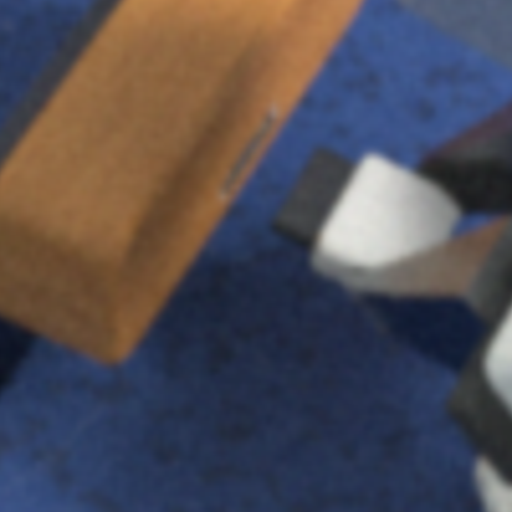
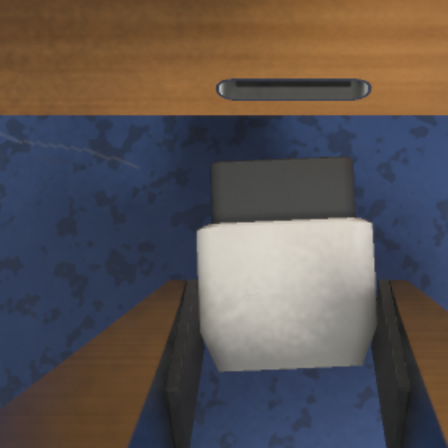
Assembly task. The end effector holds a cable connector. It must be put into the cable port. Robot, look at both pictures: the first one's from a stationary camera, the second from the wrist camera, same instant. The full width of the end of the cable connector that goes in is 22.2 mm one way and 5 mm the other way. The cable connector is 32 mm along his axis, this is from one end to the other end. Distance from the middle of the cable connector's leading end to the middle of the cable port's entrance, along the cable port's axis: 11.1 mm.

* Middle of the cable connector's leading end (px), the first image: [293, 187]
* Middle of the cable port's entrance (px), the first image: [249, 151]
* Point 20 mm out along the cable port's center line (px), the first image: [338, 192]
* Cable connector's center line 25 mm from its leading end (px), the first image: [407, 242]
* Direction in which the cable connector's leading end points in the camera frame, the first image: [-0.87, -0.43, 0.22]
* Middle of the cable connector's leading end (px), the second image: [281, 163]
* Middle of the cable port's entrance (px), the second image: [293, 89]
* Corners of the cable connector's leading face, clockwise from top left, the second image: [208, 161], [354, 155], [351, 164], [211, 170]
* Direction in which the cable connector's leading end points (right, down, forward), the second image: [-0.04, -1.00, 0.08]
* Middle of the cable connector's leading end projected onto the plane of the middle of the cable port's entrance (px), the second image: [281, 96]
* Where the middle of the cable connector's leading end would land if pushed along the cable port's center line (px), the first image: [244, 164]

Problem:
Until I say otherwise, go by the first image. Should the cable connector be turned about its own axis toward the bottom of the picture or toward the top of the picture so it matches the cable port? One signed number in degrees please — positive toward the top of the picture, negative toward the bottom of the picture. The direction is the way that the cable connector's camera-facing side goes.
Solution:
0

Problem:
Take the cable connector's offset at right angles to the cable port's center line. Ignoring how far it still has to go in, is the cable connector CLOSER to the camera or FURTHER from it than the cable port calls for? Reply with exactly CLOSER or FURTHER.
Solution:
FURTHER

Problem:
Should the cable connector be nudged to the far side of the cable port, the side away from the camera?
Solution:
No

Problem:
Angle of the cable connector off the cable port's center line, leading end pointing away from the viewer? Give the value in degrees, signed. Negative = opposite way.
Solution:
-7

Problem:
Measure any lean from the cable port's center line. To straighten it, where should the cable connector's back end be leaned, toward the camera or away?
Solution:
It should be leaned toward the camera.

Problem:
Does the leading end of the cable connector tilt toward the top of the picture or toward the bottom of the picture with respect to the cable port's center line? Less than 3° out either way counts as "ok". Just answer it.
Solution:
ok

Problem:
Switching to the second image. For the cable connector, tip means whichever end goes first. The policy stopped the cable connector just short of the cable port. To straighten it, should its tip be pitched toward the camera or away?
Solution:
Its tip should be pitched away from the camera.

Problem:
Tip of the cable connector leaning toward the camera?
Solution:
Yes

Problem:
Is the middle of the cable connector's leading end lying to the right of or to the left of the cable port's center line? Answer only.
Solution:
Left

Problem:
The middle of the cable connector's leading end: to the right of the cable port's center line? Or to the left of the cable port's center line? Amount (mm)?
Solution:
Left, 1.9 mm
